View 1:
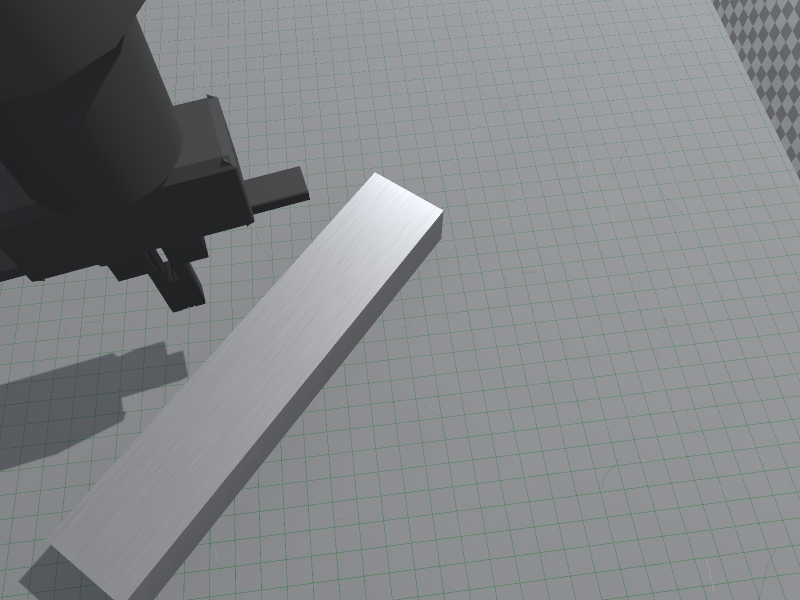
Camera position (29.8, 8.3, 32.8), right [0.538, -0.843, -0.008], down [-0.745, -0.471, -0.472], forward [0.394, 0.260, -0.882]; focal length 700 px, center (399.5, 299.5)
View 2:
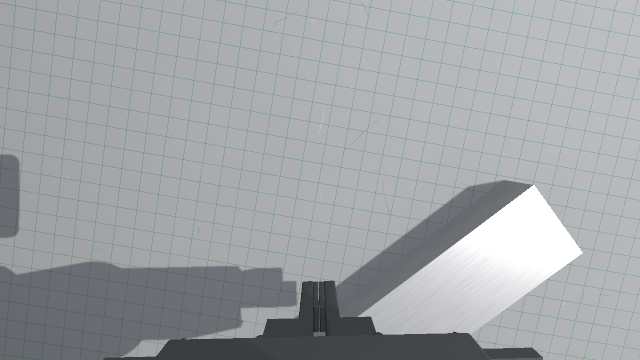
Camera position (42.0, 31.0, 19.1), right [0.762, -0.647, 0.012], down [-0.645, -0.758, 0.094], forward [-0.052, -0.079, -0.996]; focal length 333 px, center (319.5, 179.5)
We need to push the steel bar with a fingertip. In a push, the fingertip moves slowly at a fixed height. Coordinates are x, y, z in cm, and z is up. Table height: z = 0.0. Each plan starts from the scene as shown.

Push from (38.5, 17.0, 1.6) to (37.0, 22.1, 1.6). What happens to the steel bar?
It slides along with almost no turn.

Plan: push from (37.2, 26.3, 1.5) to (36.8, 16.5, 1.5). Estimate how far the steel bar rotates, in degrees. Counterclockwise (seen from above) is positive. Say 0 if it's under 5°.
26

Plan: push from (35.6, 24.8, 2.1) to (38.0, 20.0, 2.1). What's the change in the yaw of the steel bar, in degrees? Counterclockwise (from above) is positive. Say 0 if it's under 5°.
0
